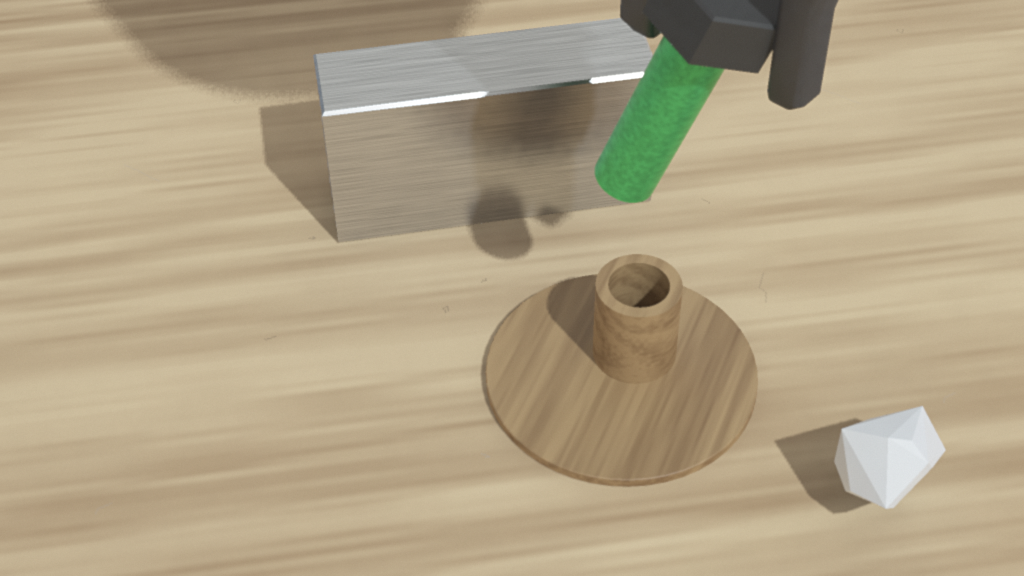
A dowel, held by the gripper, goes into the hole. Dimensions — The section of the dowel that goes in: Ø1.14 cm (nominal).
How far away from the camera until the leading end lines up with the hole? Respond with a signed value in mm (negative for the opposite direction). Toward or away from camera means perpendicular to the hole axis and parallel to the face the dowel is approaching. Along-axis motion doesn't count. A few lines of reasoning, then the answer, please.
Leading end at (621, 182), hole at (639, 285)
Gap along the axis ≈ 24.6 mm
Pushed straight in, it lands at (616, 278)
Its miss has a component of 4.9 px farther from the camera
Scale that way ≈ 3.82 px/mm
Offset = 4.9 / 3.82 = 1.3 mm
Answer: -1.3

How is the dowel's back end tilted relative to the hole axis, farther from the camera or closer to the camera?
closer

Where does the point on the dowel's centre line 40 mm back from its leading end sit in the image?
(709, 24)

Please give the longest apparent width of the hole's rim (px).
62 px

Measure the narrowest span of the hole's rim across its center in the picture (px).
44 px

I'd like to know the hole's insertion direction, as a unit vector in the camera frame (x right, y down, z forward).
[0.01, 0.69, 0.73]

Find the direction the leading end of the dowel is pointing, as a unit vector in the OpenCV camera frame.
[-0.29, 0.58, 0.76]
